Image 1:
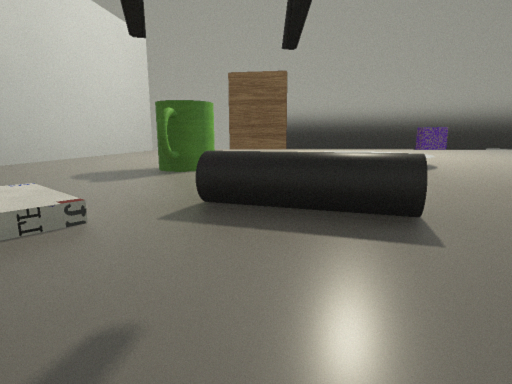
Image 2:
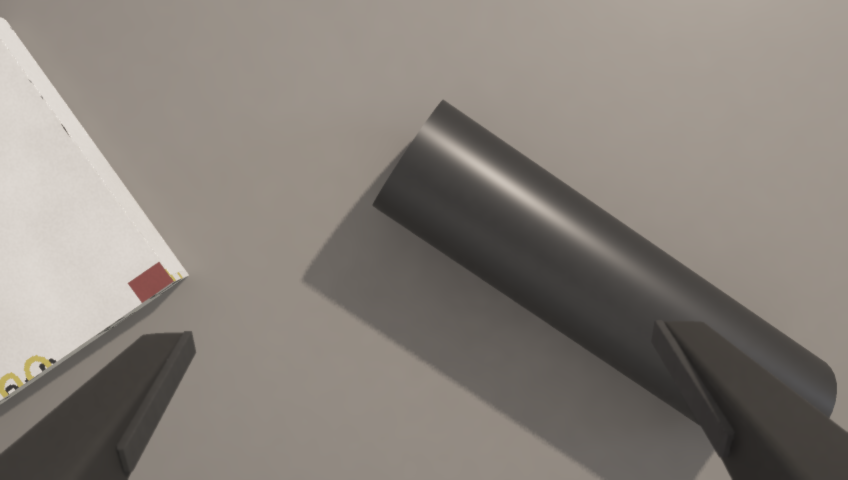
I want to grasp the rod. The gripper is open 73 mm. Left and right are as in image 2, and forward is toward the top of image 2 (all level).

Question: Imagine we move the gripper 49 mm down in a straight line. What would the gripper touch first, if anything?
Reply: Nothing
